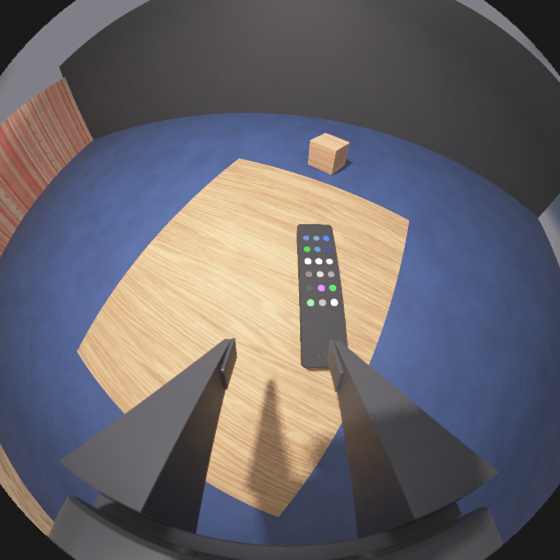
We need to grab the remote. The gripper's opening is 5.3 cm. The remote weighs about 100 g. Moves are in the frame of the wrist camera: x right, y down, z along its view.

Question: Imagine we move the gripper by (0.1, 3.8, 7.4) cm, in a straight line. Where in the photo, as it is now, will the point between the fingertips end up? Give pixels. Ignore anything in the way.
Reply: (282, 362)

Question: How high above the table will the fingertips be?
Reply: 0.8 cm

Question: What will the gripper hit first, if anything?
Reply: The remote
